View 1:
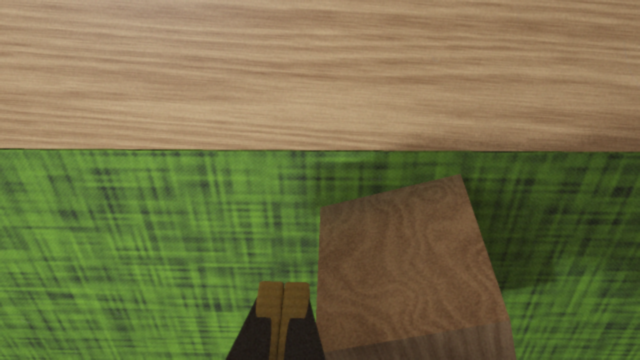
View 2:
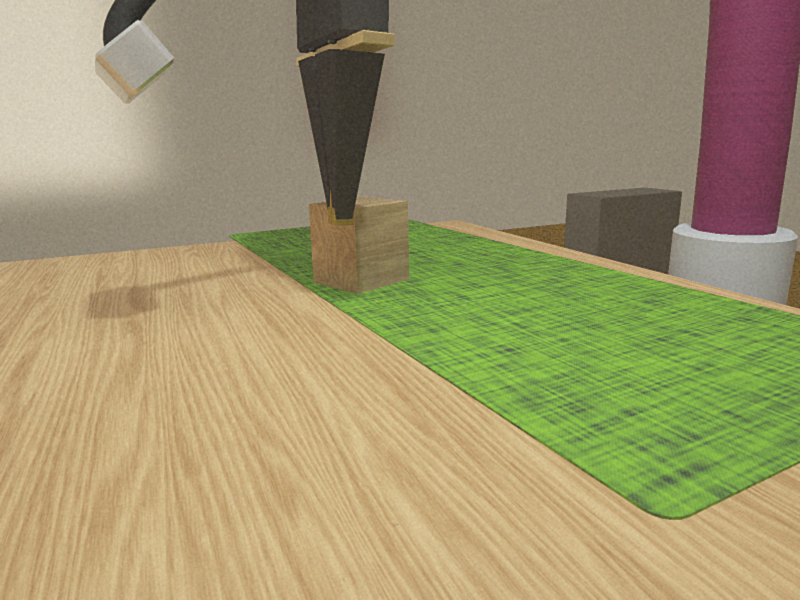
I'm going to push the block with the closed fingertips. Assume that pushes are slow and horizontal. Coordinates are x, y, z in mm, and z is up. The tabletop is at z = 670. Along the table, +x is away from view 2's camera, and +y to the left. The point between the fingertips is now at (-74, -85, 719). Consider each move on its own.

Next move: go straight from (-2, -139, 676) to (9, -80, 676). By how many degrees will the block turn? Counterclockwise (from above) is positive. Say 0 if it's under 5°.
27

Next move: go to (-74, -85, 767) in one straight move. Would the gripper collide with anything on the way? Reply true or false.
false

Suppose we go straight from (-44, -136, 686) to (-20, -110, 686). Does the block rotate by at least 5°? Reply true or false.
true
